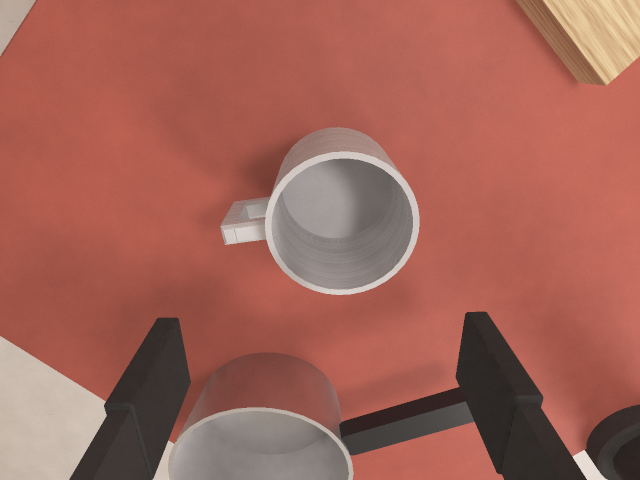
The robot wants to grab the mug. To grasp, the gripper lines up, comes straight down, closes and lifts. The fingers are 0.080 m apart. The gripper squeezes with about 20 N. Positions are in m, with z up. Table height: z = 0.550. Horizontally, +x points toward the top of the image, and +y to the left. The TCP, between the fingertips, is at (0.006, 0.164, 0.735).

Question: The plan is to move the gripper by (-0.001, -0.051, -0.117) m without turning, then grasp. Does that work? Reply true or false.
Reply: true

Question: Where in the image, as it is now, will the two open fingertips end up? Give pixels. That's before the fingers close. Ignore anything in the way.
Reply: (338, 214) and (482, 211)
